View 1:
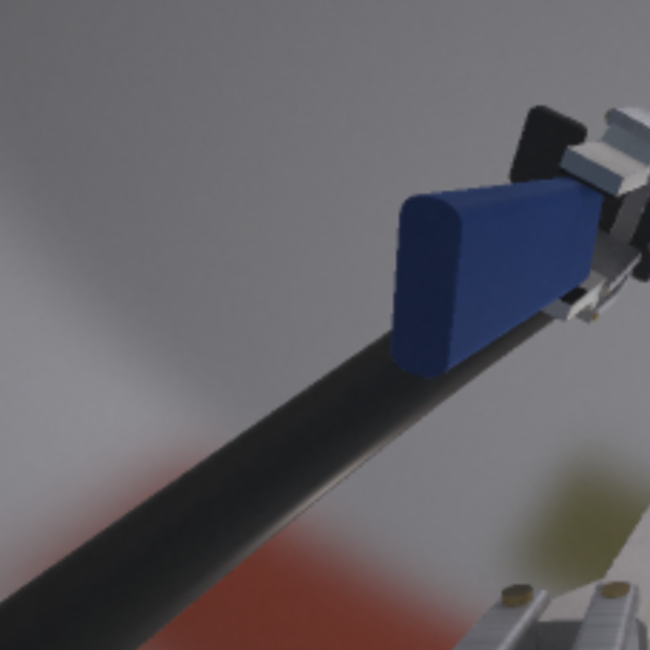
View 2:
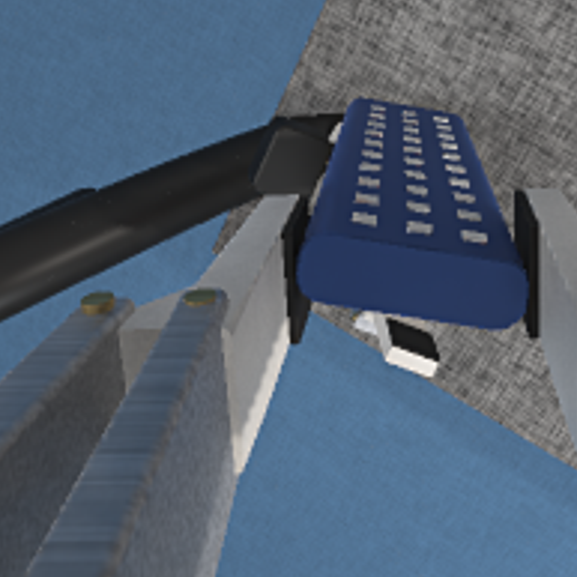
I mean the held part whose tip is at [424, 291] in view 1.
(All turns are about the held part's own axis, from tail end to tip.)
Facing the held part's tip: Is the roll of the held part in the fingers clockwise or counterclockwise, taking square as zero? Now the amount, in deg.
Counterclockwise, 12°
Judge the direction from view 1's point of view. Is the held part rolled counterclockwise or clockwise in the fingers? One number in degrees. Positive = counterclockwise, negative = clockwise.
12
